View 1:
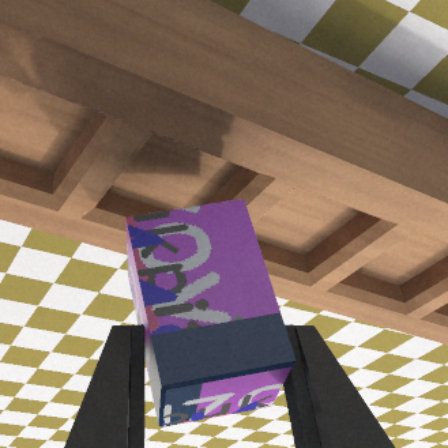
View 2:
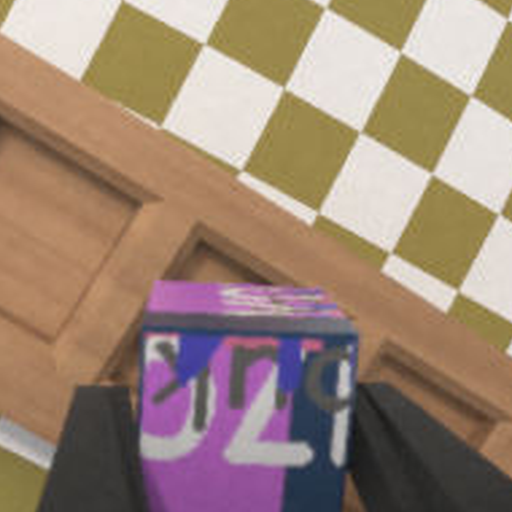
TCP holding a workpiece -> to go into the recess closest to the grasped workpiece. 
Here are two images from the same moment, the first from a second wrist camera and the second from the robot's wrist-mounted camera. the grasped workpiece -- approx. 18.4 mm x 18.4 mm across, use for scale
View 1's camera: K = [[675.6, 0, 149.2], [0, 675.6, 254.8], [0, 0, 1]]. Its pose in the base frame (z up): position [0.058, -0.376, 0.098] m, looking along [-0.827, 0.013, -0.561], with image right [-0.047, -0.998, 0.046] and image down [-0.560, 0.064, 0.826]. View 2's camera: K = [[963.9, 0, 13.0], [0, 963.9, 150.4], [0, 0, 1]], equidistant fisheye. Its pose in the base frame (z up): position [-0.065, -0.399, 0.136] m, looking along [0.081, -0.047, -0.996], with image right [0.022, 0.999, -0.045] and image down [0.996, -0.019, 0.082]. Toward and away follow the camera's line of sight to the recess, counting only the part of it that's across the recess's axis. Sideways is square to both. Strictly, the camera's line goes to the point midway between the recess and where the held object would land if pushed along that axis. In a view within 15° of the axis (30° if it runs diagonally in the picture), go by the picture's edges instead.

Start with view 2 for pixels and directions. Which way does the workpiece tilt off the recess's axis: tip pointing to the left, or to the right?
Right

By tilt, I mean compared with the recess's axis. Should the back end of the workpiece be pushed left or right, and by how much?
Right, 5°

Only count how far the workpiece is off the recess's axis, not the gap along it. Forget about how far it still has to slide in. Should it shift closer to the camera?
No

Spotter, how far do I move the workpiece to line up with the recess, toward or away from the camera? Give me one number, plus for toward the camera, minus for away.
-1.2 mm

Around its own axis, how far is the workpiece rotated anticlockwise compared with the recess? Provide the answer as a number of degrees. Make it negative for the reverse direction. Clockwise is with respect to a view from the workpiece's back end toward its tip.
30

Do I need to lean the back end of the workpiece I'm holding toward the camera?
No.

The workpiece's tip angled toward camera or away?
away
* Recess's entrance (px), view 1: (175, 198)
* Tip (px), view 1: (181, 237)
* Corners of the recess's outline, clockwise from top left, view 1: (153, 141), (261, 181), (193, 245), (94, 215)
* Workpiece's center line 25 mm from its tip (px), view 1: (218, 380)
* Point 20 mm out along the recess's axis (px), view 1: (184, 301)
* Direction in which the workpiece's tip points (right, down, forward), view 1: [-0.19, -0.85, 0.49]
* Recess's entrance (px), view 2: (226, 356)
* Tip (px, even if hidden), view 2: (233, 364)
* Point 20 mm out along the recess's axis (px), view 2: (259, 413)
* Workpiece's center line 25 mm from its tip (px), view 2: (242, 429)
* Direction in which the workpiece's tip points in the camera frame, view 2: [0.19, -0.01, 0.98]
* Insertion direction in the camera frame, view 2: [0.04, -0.08, 1.00]
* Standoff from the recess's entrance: 7.2 mm
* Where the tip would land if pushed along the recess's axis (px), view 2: (222, 346)
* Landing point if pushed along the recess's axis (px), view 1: (178, 202)

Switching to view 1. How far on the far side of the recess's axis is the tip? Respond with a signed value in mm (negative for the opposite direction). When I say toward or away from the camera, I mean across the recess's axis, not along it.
1.2

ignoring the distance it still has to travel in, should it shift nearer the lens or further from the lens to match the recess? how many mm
nearer the lens, 1.2 mm
